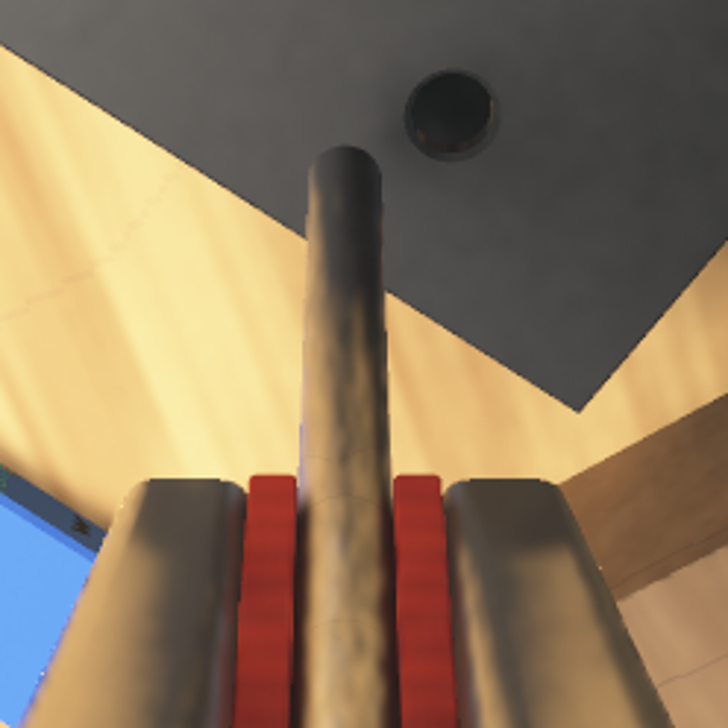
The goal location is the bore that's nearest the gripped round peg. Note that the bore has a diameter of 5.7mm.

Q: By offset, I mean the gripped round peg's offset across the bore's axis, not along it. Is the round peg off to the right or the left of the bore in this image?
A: The left
